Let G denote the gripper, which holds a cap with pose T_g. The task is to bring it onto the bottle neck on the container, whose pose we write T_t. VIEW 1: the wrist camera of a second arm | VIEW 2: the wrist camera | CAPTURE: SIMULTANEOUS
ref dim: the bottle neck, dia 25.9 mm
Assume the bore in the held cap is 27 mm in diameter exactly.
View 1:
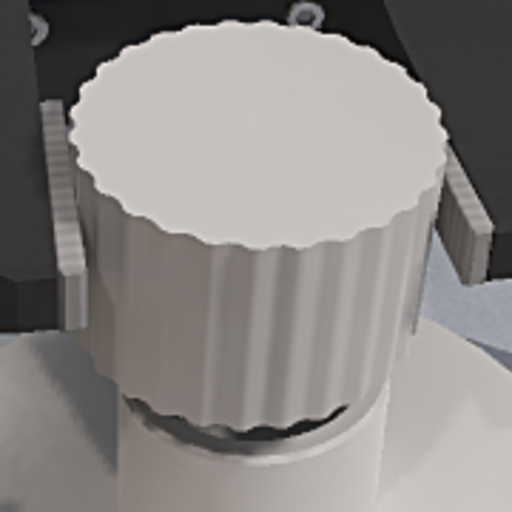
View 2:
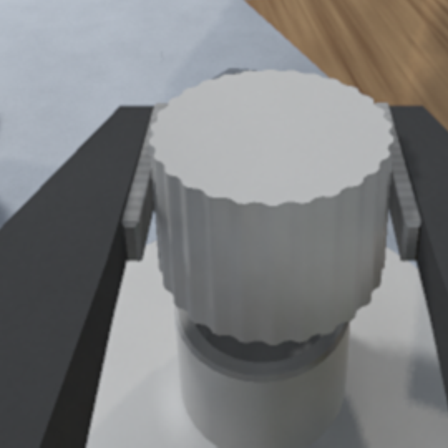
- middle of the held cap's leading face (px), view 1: (247, 295)
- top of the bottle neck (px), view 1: (256, 360)
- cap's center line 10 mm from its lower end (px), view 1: (254, 213)
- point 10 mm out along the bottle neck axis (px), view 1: (261, 277)
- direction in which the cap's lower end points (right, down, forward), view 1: [-0.14, 0.84, 0.53]
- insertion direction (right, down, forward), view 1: [-0.11, 0.88, 0.47]
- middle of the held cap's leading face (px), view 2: (271, 248)
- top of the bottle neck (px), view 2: (262, 294)
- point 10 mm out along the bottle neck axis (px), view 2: (262, 242)
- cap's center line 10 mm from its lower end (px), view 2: (271, 189)
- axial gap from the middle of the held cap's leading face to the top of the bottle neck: 8 mm
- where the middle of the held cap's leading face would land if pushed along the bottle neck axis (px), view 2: (271, 291)
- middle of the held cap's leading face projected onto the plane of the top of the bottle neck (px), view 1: (243, 365)

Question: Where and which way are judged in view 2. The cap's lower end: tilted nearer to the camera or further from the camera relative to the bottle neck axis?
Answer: nearer

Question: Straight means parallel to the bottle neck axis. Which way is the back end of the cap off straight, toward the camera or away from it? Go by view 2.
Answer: Away from the camera, by 4.4°.

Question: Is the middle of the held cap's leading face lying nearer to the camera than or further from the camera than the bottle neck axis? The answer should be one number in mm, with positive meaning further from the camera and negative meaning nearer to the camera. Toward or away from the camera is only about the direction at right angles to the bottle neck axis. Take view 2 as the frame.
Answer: 1

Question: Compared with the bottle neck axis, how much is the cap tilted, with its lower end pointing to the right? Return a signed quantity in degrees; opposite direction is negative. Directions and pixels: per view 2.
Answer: 0.1

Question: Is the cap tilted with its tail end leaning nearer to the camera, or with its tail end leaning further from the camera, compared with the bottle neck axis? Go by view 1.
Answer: nearer

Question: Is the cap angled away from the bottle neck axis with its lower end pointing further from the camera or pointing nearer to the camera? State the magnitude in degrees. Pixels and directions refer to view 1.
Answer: 4.2° further
